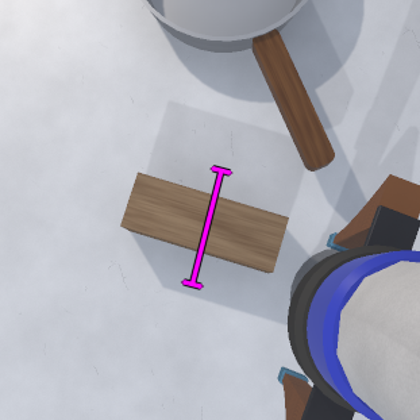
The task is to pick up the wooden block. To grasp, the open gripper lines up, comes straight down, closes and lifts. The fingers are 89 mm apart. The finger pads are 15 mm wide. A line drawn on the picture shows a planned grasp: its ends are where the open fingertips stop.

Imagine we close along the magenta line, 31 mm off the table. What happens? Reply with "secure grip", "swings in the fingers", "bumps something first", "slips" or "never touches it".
secure grip
